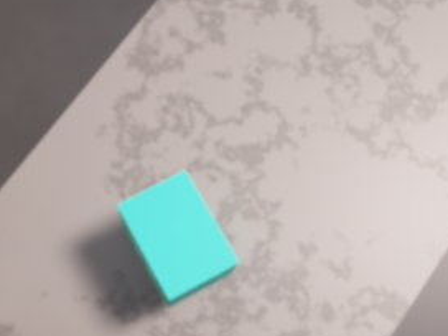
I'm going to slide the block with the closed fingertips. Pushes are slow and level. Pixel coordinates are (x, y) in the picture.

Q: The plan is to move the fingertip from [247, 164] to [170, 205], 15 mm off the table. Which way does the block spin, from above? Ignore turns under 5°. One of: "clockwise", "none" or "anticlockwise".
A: anticlockwise
